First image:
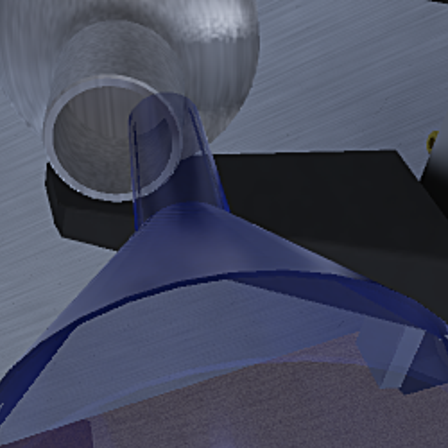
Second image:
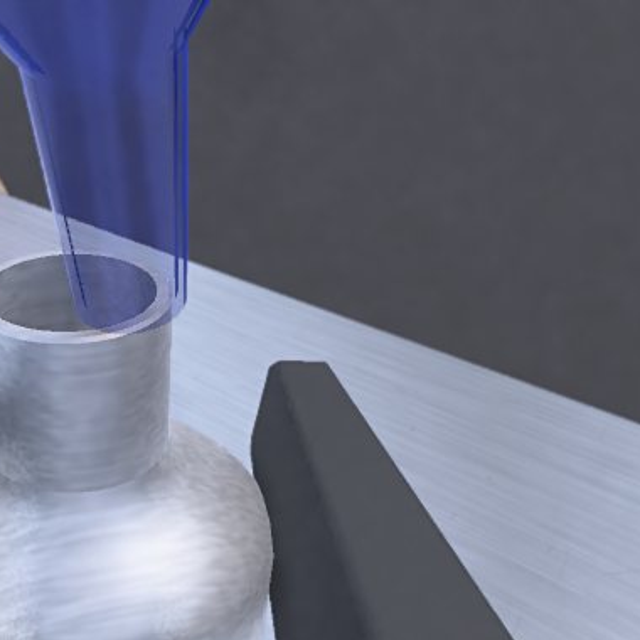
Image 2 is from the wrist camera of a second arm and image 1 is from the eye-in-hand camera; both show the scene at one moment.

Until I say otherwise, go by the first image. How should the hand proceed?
Swing the gripped funnel's rear end 9° left and 7° closer to the camera, pivoting on its tip. Move the gripped funnel 7.4 mm left and 5.3 mm farther from the camera. Then slide it straight in.
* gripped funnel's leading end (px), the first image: [164, 123]
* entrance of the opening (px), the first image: [112, 142]
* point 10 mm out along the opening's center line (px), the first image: [107, 178]
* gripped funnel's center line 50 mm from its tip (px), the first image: [215, 392]
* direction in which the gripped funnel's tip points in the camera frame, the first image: [-0.13, -0.81, 0.58]
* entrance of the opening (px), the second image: [69, 289]
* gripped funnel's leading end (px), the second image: [130, 298]
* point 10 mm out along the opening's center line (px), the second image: [66, 197]
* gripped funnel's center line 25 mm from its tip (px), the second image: [100, 40]
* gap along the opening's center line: 2.2 mm
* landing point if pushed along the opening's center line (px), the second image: [130, 319]
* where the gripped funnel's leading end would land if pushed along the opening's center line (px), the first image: [164, 116]
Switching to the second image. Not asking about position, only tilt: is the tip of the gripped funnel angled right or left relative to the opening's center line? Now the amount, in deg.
right, 6°
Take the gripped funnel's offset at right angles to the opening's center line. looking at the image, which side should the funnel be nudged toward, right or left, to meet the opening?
left
